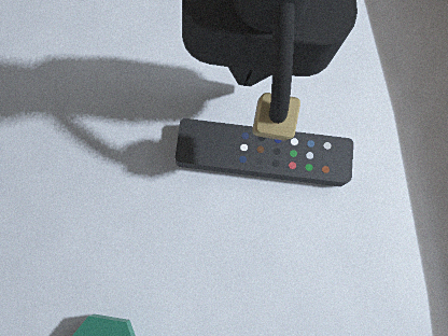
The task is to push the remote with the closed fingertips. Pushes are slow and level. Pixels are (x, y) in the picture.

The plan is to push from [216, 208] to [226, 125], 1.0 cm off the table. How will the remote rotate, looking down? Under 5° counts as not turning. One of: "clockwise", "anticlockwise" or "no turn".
clockwise
